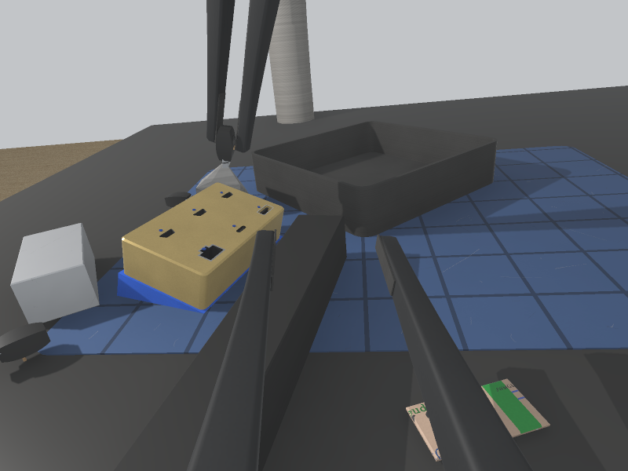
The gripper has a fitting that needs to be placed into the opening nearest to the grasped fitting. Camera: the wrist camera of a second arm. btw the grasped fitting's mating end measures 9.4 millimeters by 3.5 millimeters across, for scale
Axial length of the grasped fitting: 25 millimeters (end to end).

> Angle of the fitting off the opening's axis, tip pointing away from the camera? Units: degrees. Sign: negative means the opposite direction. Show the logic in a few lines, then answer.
Tip at [226, 164]
20 mm back along its center line: [225, 136]
If it were straight, that would be at [228, 135]
The difference has a component of 1.3 px towards the camera
At about 0.58 px/mm, that's 1.3 / 0.58 = 2.2 mm
Its rear end leans asin(2.2 / 20) = 6° that way, so its tip points away from the camera
Final answer: +6
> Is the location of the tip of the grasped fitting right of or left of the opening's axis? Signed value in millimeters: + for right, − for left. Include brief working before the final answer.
Tip at [226, 164], opening at [227, 195]
Gap along the axis ≈ 21.3 mm
Pushed straight in, it lands at [224, 193]
Its miss has a component of 3.4 px left
Scale that way ≈ 1.52 px/mm
Offset = 3.4 / 1.52 = 2.2 mm
Final answer: -2.2
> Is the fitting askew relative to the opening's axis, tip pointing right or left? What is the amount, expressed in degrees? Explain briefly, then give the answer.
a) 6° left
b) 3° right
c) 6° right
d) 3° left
Tip at [226, 164]
20 mm back along its center line: [225, 136]
If it were straight, that would be at [228, 135]
The difference has a component of 3.3 px left
At about 1.66 px/mm, that's 3.3 / 1.66 = 2.0 mm
Its rear end leans asin(2.0 / 20) = 6° that way, so its tip points right
Final answer: c
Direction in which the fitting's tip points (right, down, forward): [-0.09, 0.76, 0.64]
